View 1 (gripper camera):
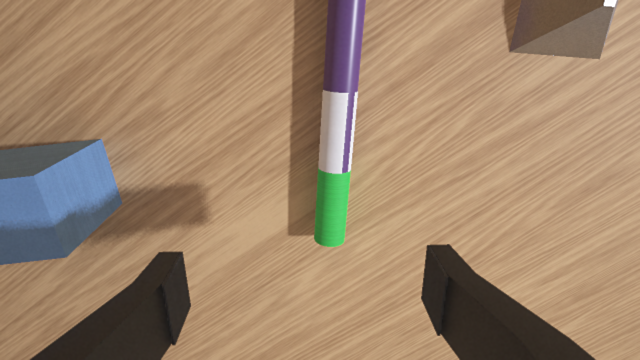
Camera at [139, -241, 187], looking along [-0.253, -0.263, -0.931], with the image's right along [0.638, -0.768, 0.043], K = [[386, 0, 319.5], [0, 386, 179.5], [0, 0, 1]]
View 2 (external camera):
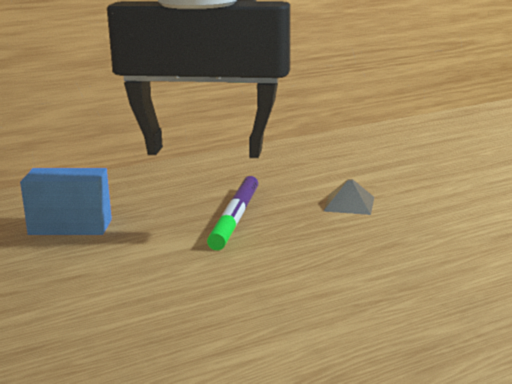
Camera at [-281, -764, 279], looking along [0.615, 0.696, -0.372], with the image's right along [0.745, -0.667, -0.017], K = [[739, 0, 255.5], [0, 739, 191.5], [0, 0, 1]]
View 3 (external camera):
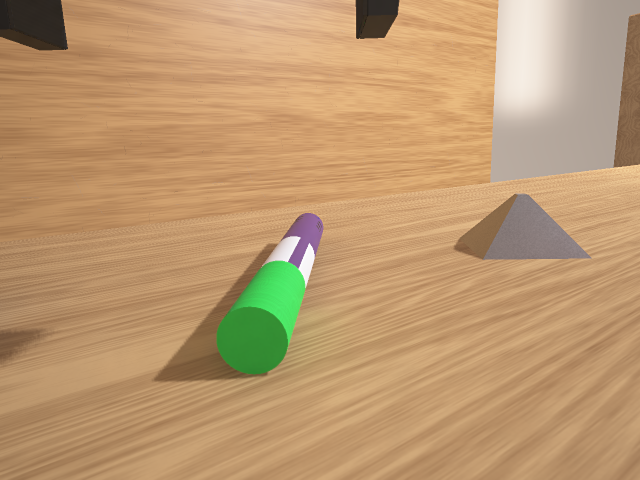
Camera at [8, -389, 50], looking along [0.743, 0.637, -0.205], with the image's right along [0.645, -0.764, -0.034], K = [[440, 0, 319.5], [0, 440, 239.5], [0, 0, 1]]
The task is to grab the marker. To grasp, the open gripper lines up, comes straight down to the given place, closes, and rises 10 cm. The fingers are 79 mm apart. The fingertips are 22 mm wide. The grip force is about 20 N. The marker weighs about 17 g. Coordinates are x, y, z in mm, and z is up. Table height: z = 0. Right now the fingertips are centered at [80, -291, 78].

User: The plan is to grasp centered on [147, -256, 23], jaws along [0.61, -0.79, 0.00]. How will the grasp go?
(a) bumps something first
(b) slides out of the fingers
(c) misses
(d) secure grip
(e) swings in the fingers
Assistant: c
